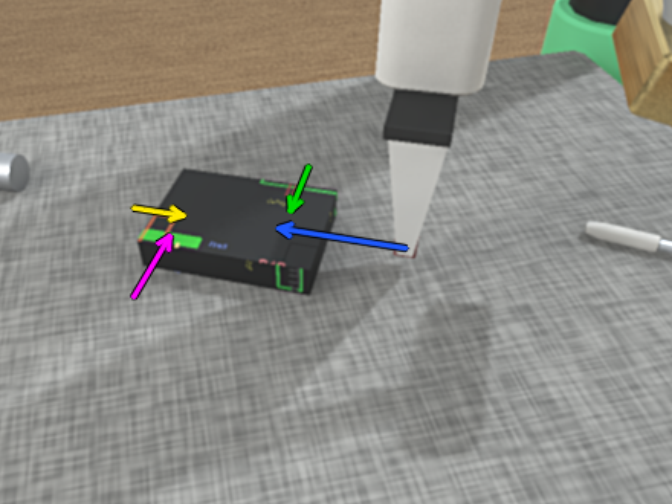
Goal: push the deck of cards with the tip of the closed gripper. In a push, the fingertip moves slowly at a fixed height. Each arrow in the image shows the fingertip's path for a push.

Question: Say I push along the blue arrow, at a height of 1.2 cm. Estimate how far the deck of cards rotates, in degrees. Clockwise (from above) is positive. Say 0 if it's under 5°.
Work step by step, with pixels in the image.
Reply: The push goes from (405, 248) to (278, 228).
In the image, it goes mostly left.
The center of mass is at (242, 227). Projected to the push's height, it's at (241, 223).
The push's line passes through the center of mass.
Pushing left, through the center of mass, slides it with almost no turn.
Answer: 0
